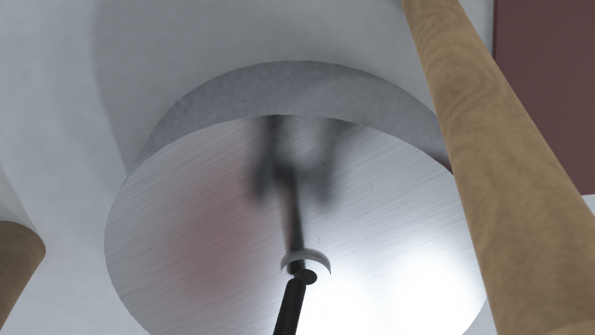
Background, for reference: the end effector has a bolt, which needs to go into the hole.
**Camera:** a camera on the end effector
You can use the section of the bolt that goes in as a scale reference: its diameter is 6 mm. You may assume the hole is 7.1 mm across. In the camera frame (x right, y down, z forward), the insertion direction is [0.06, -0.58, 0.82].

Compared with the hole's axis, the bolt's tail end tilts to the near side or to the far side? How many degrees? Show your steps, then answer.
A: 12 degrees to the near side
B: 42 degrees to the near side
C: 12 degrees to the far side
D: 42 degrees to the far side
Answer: If it were straight, the bolt would be seen about 49° from end-on
It's seen about 37° from end-on
Its tail end leans 49 - 37 = 12° to the near side, so its leading end points to the far side
Answer: A
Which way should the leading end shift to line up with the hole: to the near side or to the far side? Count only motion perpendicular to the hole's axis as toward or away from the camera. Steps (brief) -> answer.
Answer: Leading end at x=296, y=285, hole at x=305, y=277
Gap along the axis ≈ 2.4 mm
Pushed straight in, it lands at x=297, y=279
Its miss has a component of 3.0 px to the far side
Scale that way ≈ 2.29 px/mm
Offset = 3.0 / 2.29 = 1.3 mm
Answer: near side
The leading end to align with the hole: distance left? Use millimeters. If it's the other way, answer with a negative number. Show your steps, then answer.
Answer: Leading end at x=296, y=285, hole at x=305, y=277
Gap along the axis ≈ 2.4 mm
Pushed straight in, it lands at x=297, y=279
Its miss has a component of 8.3 px left
Scale that way ≈ 3.32 px/mm
Offset = 8.3 / 3.32 = 2.5 mm
Answer: -2.5
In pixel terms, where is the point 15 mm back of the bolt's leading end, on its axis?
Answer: x=288, y=318
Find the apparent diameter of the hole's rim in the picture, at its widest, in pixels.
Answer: 24
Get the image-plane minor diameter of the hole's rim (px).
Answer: 16
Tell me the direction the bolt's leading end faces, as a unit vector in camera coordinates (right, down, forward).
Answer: [0.15, -0.39, 0.91]
